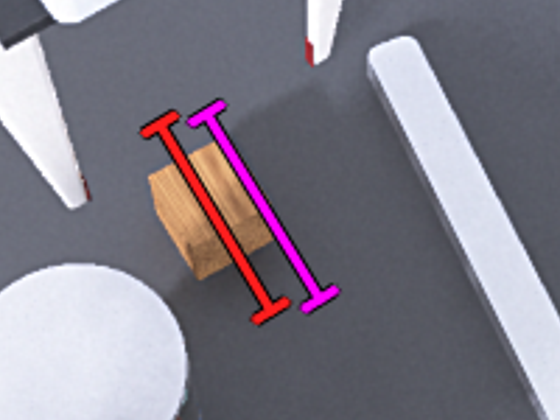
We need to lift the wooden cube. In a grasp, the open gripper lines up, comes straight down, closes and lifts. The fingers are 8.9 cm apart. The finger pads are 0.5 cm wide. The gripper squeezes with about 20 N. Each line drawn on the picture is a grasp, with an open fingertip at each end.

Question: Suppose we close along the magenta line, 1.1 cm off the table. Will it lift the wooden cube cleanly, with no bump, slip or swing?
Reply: No
